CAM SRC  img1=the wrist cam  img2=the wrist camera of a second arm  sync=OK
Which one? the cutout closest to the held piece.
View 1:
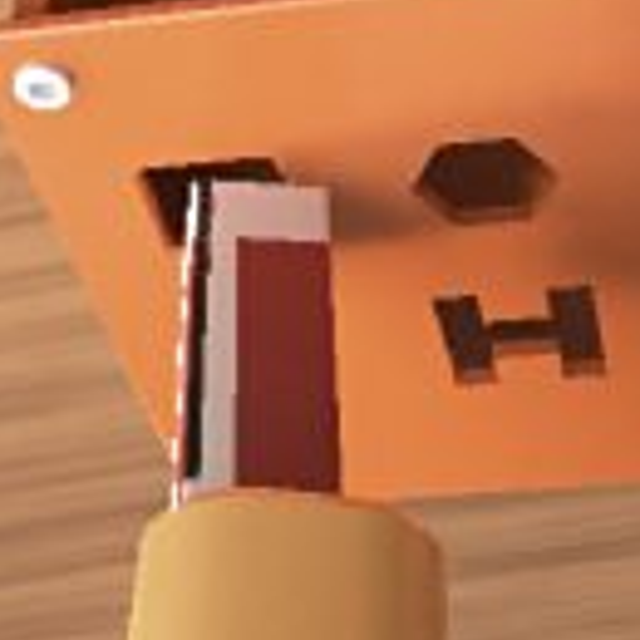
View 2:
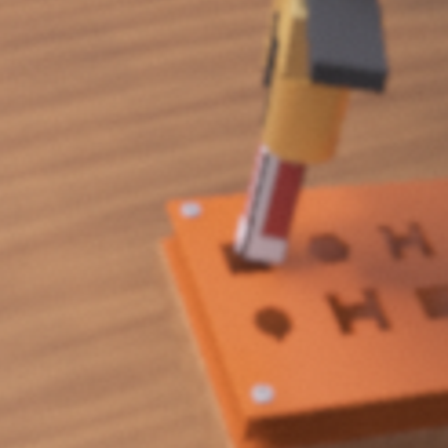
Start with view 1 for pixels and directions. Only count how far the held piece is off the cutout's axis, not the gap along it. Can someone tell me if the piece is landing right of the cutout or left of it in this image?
It's landing right of it.

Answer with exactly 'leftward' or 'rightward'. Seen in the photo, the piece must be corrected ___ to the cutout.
leftward

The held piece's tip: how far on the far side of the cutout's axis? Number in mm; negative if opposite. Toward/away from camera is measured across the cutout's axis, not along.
-1

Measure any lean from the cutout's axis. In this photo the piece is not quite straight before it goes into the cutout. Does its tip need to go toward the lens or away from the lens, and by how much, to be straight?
Toward the lens, 11°

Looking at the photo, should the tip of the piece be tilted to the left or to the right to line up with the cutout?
To the right.

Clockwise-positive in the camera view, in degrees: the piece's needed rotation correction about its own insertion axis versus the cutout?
-18°
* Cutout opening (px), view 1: [220, 208]
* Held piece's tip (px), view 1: [255, 234]
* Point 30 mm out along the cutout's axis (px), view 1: [183, 533]
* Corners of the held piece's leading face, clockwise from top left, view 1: [193, 179], [328, 187], [313, 287], [183, 279]
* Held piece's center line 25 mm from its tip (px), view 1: [254, 470]
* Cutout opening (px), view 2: [246, 256]
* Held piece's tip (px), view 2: [260, 247]
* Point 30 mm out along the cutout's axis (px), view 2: [264, 171]
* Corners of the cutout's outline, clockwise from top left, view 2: [218, 243], [261, 239], [275, 270], [231, 275]
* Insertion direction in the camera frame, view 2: [-0.05, 0.64, 0.77]
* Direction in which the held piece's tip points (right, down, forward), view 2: [-0.13, 0.76, 0.63]
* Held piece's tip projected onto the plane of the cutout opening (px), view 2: [258, 255]
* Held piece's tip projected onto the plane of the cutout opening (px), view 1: [257, 205]

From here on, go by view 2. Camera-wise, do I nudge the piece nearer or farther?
nearer

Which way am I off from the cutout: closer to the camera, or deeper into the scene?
Deeper into the scene.
